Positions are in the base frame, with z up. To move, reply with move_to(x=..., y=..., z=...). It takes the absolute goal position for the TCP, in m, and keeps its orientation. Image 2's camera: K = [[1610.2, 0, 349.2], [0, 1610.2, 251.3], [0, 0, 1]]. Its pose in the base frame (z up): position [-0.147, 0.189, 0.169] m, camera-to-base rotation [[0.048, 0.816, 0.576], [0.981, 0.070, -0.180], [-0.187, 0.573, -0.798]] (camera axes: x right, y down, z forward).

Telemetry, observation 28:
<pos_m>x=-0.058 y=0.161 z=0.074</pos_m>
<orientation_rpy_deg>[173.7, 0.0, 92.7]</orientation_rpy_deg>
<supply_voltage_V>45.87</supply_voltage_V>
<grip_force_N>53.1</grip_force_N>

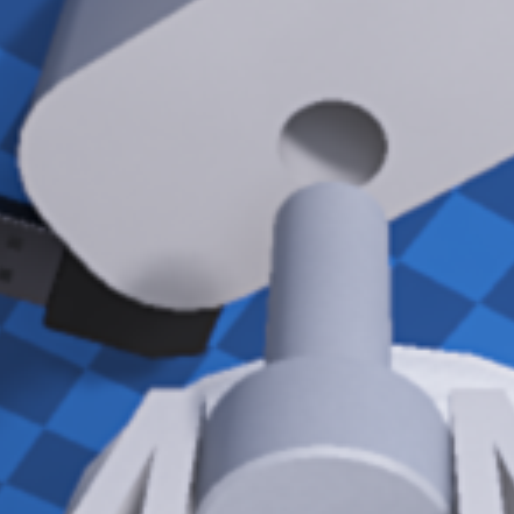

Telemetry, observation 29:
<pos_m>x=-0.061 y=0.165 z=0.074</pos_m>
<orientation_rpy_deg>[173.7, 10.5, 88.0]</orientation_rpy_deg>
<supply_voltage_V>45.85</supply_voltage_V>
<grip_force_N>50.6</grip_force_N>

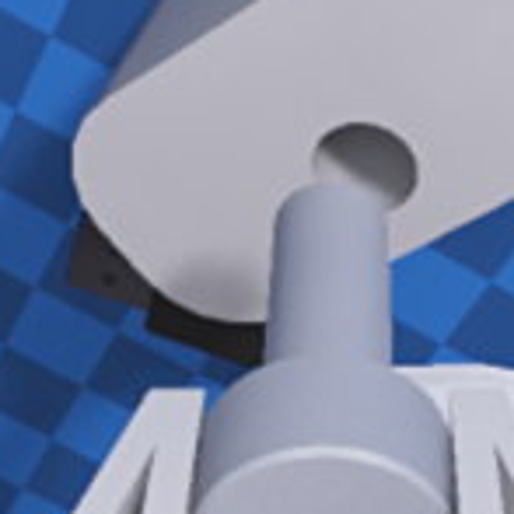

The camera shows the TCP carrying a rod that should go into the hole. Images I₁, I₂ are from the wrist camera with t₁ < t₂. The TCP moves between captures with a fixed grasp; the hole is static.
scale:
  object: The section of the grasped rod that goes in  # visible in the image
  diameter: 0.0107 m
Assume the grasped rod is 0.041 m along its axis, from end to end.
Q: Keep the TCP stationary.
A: move_to(x=-0.061, y=0.165, z=0.074)
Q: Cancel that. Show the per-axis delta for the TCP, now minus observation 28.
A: x=-0.003 y=0.004 z=0.000
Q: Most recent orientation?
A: [173.7, 10.5, 88.0]
